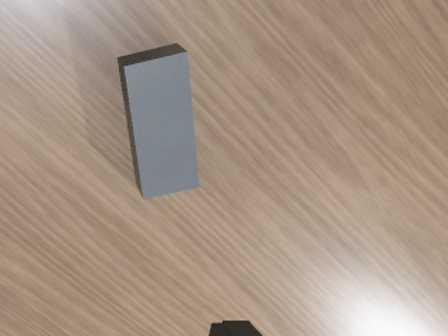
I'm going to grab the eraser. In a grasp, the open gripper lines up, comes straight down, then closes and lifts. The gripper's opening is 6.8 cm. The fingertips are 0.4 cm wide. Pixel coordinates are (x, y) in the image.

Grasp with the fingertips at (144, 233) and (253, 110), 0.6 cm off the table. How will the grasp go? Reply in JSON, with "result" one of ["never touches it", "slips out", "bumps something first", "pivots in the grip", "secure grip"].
{"result": "slips out"}
